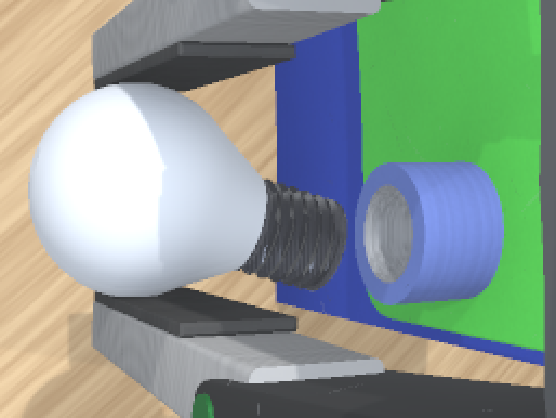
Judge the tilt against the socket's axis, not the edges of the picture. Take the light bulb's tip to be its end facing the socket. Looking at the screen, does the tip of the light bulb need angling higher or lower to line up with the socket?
Higher
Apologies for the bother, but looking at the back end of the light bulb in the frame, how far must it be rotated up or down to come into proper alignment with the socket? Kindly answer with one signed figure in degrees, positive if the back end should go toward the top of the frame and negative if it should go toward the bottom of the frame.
-16°
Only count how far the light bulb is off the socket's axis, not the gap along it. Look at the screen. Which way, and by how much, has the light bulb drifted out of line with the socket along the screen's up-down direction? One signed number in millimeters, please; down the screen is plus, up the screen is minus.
+1.4 mm
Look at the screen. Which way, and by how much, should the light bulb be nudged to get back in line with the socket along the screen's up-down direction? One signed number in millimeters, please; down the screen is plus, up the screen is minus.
-1.4 mm
